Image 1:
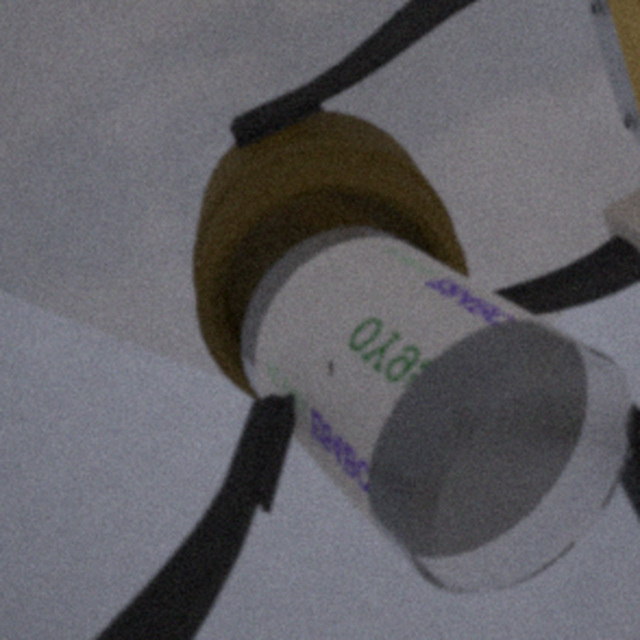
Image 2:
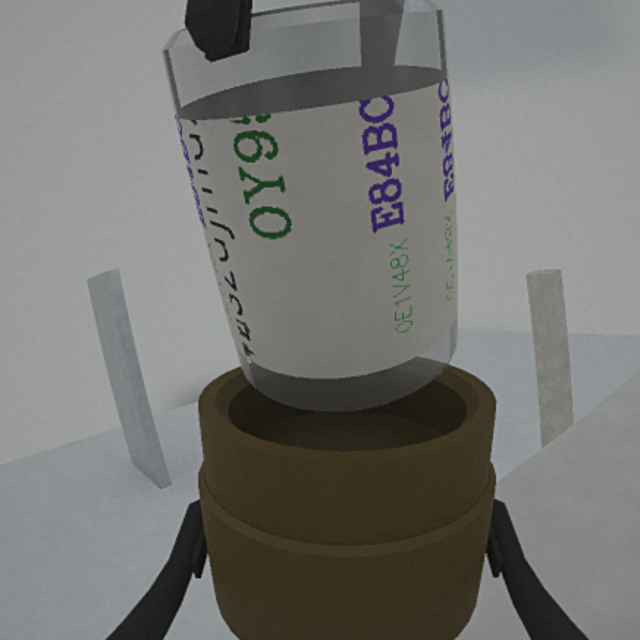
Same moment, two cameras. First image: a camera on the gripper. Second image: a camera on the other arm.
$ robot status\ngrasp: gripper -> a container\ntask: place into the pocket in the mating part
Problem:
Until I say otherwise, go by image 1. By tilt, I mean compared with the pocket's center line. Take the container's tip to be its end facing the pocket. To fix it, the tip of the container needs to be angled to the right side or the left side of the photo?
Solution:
It needs to be angled to the right side.
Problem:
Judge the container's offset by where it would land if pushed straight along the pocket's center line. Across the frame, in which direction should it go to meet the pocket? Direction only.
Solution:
right
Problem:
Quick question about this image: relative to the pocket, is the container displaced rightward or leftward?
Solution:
It's displaced leftward.
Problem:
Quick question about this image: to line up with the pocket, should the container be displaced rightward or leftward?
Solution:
It should be displaced rightward.
